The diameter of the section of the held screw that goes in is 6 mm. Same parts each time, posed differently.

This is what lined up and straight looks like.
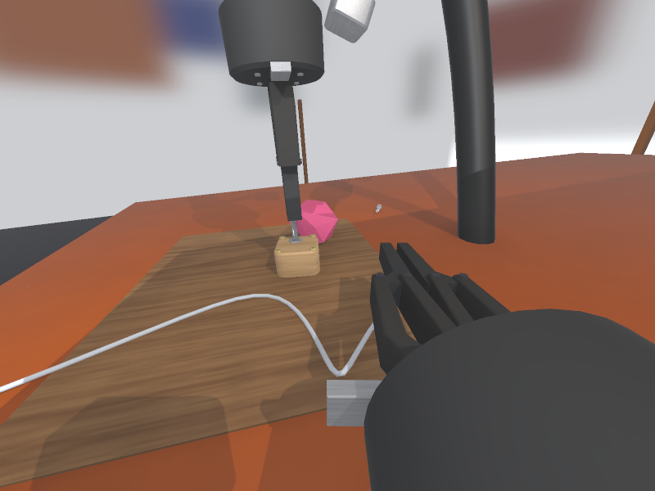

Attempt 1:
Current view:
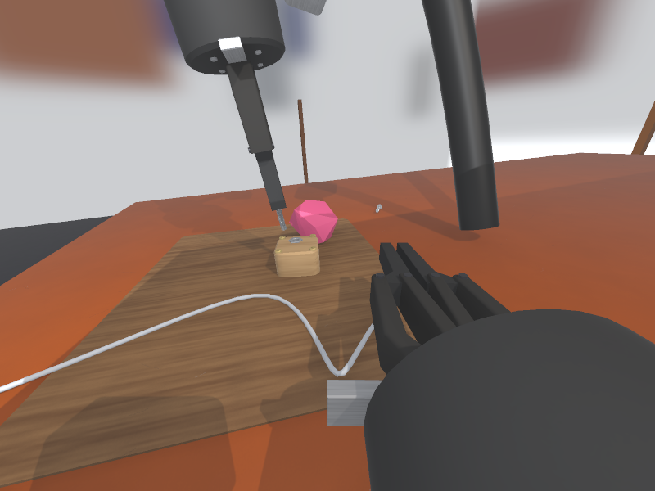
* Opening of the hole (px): (295, 239)
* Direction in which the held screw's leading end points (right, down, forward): [0.18, 0.89, 0.43]

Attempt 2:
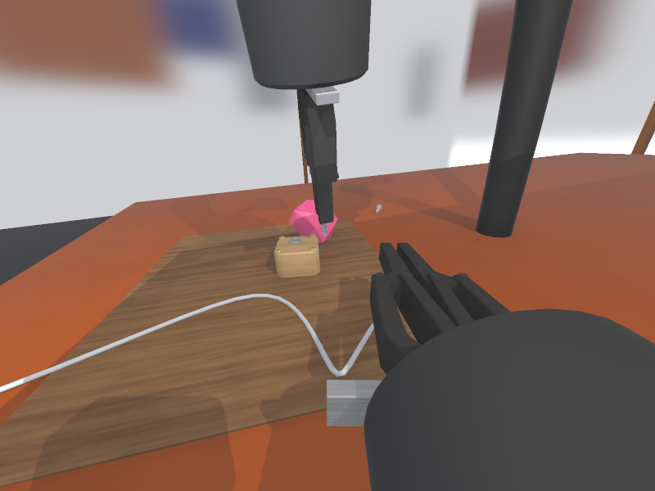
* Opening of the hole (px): (295, 239)
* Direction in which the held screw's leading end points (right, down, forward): [0.06, 0.71, 0.70]

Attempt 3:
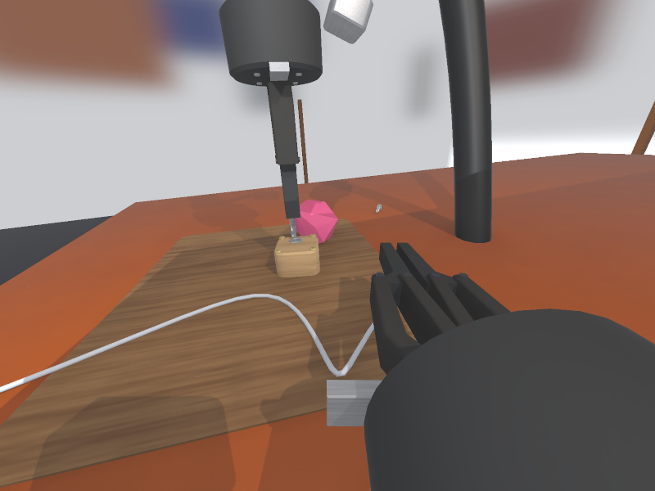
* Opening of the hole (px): (295, 239)
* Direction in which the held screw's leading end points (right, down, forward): [0.03, 0.88, 0.46]

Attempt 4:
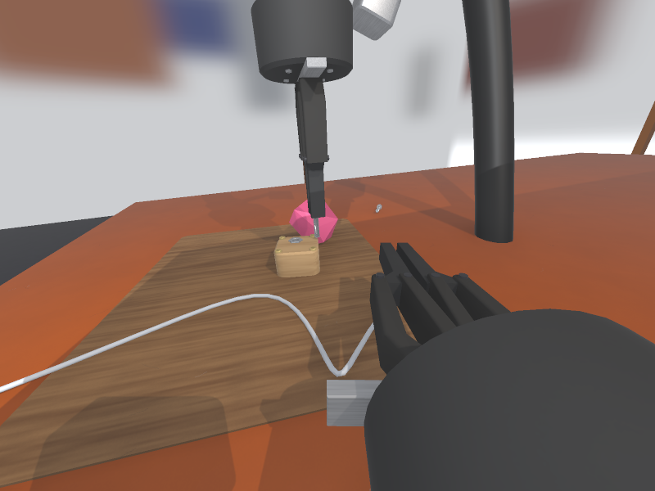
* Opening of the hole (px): (295, 239)
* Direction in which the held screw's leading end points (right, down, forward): [0.05, 0.91, 0.41]

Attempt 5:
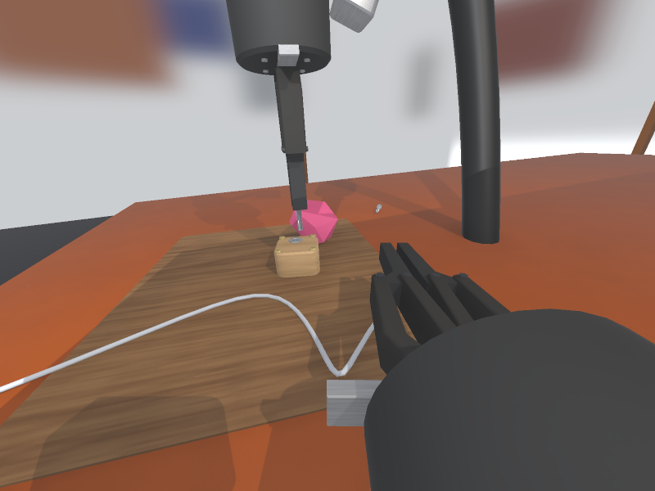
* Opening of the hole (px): (295, 239)
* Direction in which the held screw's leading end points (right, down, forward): [0.05, 0.91, 0.41]

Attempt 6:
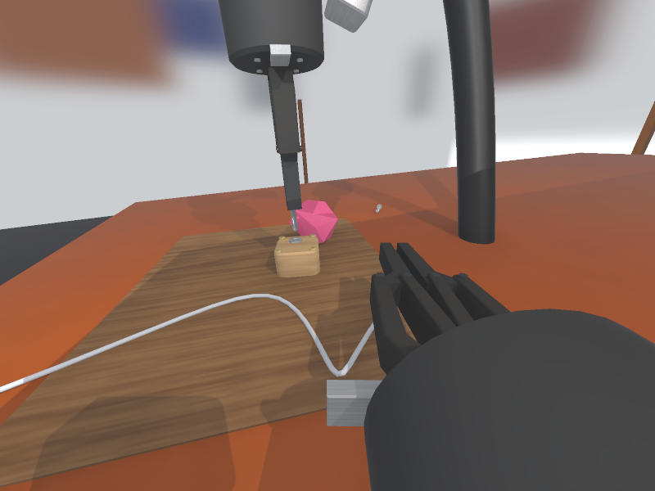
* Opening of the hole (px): (295, 239)
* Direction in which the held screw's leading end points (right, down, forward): [0.05, 0.91, 0.41]

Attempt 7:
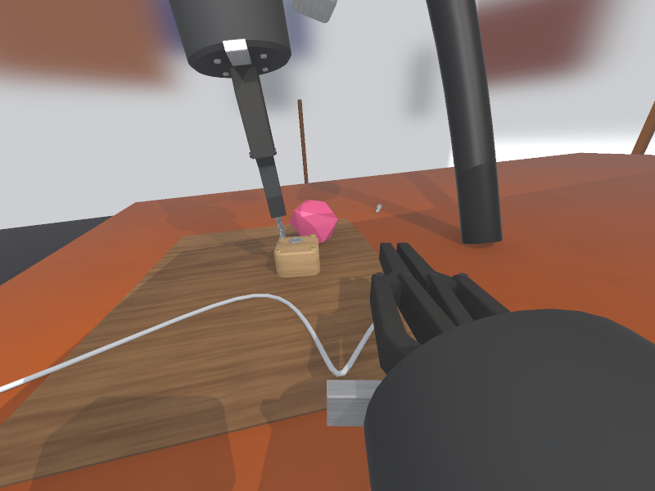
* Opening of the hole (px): (295, 239)
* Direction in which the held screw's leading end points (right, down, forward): [0.14, 0.90, 0.41]
